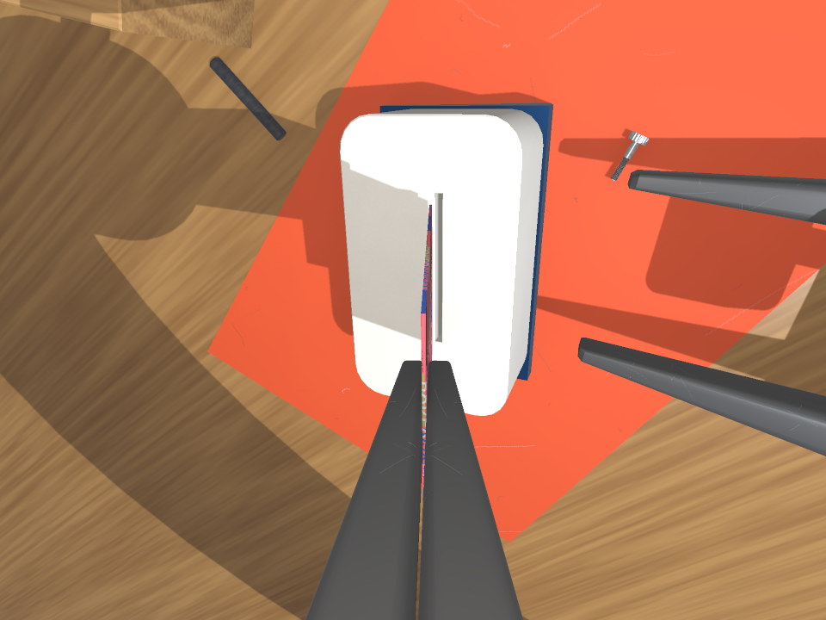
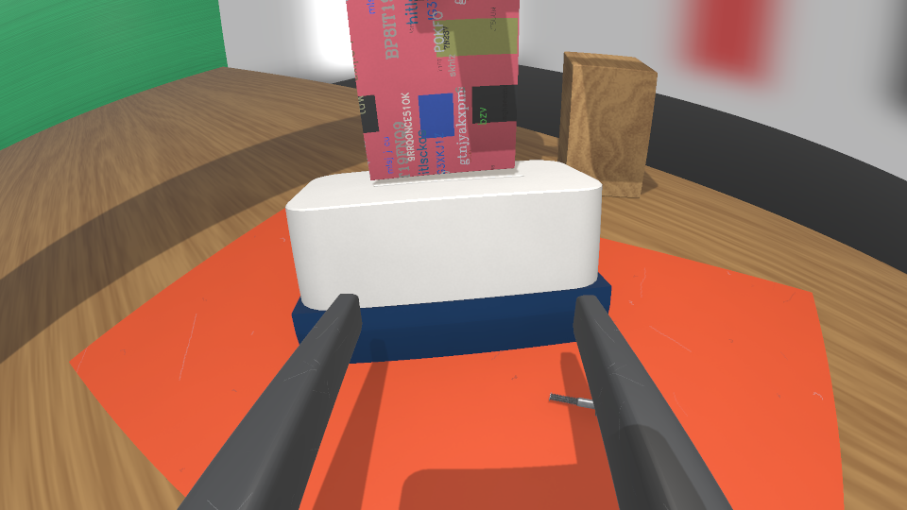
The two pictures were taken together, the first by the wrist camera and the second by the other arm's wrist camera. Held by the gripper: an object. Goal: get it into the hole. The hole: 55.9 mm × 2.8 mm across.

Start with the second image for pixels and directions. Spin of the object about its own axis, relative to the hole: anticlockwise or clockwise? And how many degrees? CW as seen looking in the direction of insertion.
0°

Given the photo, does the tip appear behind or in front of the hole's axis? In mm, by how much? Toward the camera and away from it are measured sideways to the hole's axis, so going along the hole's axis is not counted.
2 mm behind

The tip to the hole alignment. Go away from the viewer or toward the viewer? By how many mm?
2 mm toward

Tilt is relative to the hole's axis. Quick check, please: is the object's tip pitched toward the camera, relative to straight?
No

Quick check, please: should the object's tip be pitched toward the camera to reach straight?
Yes
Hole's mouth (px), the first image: (438, 272)
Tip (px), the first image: (430, 279)
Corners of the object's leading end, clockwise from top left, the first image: (429, 208), (432, 208), (432, 343), (429, 342)
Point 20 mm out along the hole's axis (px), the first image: (416, 291)
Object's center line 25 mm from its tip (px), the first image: (429, 308)
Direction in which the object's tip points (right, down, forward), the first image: [0.05, -0.42, 0.91]
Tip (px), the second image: (443, 173)
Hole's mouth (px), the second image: (449, 180)
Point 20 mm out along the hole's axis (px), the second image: (446, 126)
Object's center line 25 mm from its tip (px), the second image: (439, 111)
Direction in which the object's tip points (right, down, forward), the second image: [0.03, 0.76, 0.65]
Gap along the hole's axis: 2 mm
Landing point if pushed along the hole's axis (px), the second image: (443, 179)
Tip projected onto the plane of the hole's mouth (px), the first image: (433, 277)
